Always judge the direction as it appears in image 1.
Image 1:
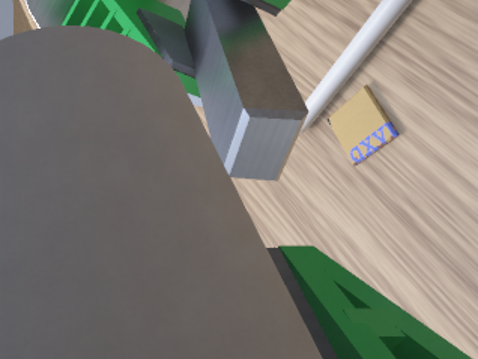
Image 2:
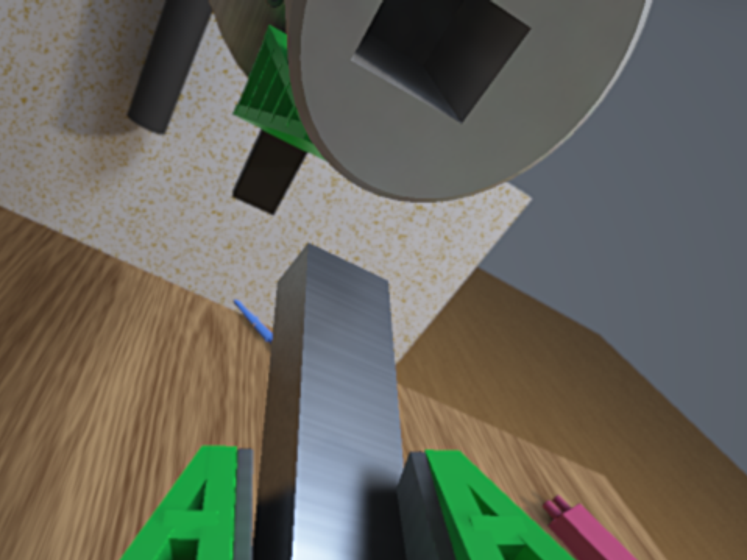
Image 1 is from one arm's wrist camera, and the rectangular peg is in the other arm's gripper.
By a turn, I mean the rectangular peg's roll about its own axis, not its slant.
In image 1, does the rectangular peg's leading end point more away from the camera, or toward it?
Toward
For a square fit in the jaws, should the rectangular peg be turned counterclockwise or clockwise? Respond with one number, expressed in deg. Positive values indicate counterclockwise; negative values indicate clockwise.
-25.8
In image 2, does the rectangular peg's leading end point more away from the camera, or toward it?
Away
